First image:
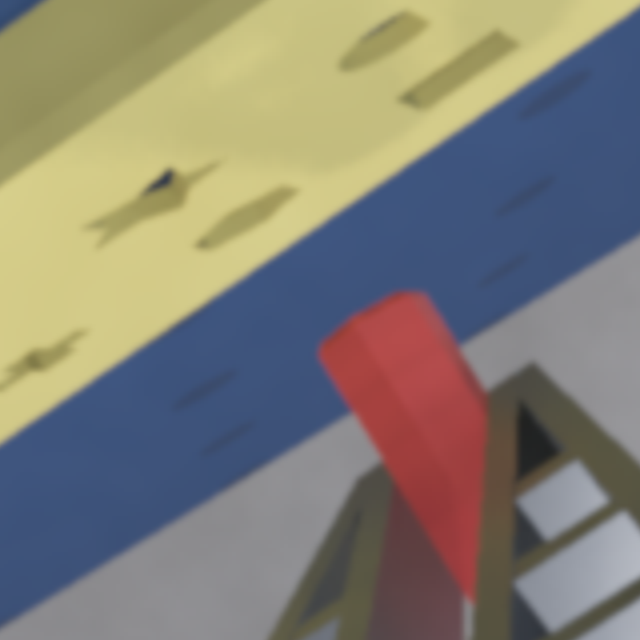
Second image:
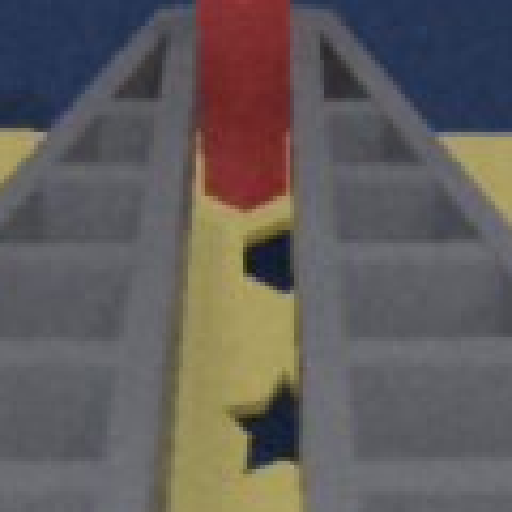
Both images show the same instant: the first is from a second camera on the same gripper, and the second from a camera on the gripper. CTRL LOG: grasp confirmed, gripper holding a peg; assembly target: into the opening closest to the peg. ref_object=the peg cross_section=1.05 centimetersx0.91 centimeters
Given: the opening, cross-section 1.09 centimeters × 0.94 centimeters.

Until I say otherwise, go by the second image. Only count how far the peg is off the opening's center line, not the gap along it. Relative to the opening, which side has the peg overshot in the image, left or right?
Left
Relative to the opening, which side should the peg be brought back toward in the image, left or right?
Right
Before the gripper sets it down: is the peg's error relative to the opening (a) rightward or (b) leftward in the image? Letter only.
b
